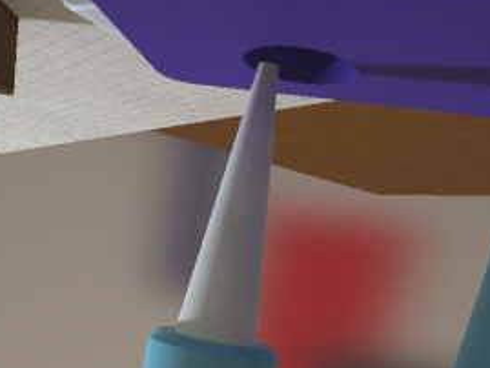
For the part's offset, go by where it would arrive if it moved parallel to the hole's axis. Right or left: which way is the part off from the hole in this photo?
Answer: It's off to the left.

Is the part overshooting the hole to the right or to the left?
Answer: left
